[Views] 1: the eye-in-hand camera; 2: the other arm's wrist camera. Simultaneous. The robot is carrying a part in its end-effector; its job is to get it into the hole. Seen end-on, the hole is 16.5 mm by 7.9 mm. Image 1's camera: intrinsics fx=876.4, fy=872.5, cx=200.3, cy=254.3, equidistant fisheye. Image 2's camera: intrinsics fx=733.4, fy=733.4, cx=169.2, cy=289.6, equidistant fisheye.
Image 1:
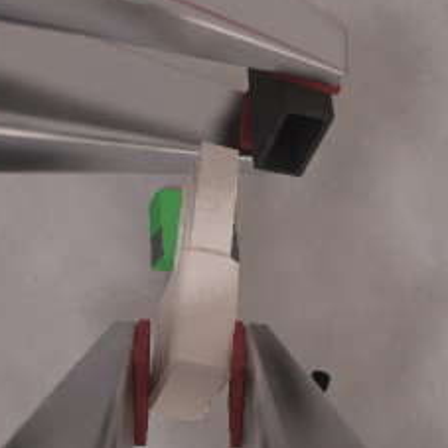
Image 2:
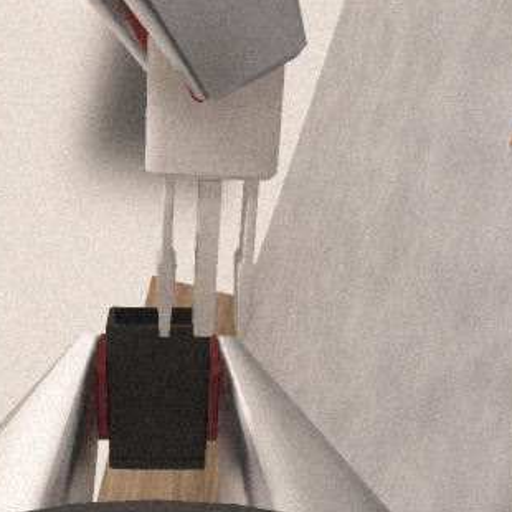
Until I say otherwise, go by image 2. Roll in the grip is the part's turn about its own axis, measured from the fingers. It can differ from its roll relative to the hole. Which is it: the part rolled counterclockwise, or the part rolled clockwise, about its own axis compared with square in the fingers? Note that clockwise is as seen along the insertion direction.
Clockwise
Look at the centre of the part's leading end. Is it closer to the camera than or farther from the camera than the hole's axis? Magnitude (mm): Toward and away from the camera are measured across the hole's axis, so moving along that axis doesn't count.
14.9 mm closer
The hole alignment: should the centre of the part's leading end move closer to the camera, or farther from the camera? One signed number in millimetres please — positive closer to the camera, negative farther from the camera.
-14.9
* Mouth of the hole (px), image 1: (293, 143)
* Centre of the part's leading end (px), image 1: (210, 169)
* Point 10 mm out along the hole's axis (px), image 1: (296, 181)
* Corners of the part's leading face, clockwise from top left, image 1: (202, 141), (239, 150), (218, 195), (183, 186)
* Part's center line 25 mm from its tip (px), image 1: (199, 270)
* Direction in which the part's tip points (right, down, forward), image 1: [0.09, -0.80, 0.59]
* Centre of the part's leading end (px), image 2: (202, 327)
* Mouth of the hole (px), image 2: (158, 316)
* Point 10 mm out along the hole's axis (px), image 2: (158, 266)
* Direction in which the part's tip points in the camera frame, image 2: [-0.03, 0.91, 0.42]
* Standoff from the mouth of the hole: 4.1 mm
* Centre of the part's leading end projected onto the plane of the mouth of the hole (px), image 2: (201, 349)
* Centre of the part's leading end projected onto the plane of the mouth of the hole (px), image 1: (210, 154)
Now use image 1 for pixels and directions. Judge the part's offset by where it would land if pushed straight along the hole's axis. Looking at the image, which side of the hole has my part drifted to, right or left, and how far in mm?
Left, 16.7 mm
